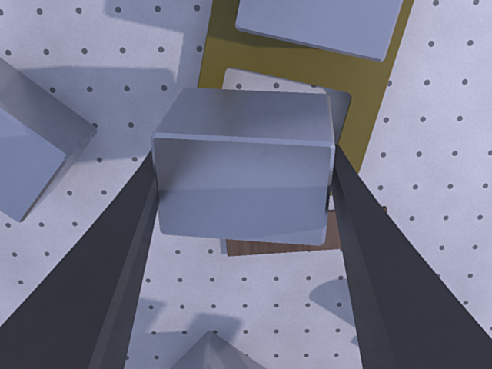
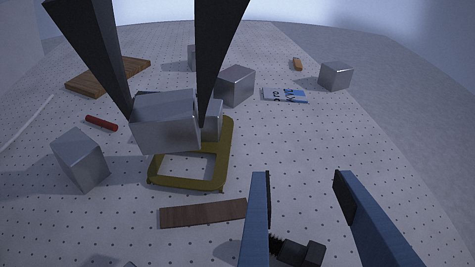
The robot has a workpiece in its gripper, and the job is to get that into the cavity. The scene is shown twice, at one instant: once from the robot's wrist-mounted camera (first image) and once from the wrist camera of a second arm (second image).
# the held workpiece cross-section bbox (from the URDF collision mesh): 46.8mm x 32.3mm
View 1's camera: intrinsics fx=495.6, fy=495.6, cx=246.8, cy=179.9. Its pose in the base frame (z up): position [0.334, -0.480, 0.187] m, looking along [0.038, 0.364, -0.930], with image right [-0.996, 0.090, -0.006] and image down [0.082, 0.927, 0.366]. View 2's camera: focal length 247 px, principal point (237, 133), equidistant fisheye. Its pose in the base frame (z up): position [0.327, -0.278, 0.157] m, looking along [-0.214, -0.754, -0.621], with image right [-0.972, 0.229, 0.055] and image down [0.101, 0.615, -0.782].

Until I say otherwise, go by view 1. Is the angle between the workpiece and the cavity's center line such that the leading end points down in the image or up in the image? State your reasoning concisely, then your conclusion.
Leading end at (253, 136)
30 mm back along its center line: (243, 183)
If it were straight, that would be at (253, 168)
The difference has a component of 15.7 px down in the image
At about 3.43 px/mm, that's 15.7 / 3.43 = 4.6 mm
Its back end leans asin(4.6 / 30) = 9° that way, so its leading end points up in the image
Answer: up
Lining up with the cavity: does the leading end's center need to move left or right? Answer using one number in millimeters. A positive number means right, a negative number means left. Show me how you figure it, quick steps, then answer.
Leading end at (253, 136), cavity at (279, 123)
Gap along the axis ≈ 27.3 mm
Pushed straight in, it lands at (252, 116)
Its miss has a component of 27.1 px left
Scale that way ≈ 2.64 px/mm
Offset = 27.1 / 2.64 = 10.3 mm
Answer: 10.3
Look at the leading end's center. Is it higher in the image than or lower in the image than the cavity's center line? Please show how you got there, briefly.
Leading end at (253, 136), cavity at (279, 123)
Gap along the axis ≈ 27.3 mm
Pushed straight in, it lands at (252, 116)
Its miss has a component of 7.1 px up in the image
Scale that way ≈ 2.58 px/mm
Offset = 7.1 / 2.58 = 2.8 mm
Answer: higher
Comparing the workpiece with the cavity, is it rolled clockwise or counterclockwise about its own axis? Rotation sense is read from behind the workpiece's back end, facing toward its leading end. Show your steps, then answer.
Across its leading end, its midline runs from (185, 133) to (322, 140)
Matched to the cavity, that would run from (186, 121) to (320, 152)
So it's rolled about 11° counterclockwise
Answer: counterclockwise
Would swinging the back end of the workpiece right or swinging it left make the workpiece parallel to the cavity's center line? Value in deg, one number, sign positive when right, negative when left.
6
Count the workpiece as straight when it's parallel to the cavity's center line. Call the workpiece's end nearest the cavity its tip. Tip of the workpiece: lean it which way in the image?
Left
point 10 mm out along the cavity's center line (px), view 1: (281, 130)
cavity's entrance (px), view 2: (187, 163)
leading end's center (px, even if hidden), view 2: (172, 137)
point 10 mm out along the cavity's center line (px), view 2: (186, 155)
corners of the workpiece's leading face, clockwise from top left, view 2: (148, 127), (199, 121), (199, 149), (143, 155)
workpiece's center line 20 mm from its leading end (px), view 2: (166, 120)
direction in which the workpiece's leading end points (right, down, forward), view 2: [0.02, 0.67, 0.74]
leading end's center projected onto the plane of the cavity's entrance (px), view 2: (175, 161)
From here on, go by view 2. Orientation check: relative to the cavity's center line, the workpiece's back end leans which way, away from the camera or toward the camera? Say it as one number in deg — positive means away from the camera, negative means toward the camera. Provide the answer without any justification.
-8
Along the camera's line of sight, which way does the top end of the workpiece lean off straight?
Toward the camera
